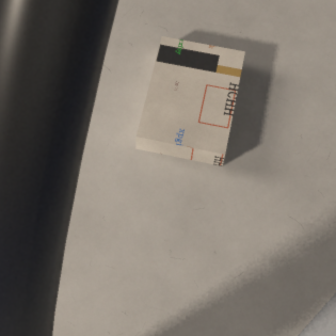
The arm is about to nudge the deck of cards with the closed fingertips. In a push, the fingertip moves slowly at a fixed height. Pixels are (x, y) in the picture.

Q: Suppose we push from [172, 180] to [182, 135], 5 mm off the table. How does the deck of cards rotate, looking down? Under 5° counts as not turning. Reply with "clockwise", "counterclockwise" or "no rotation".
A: no rotation
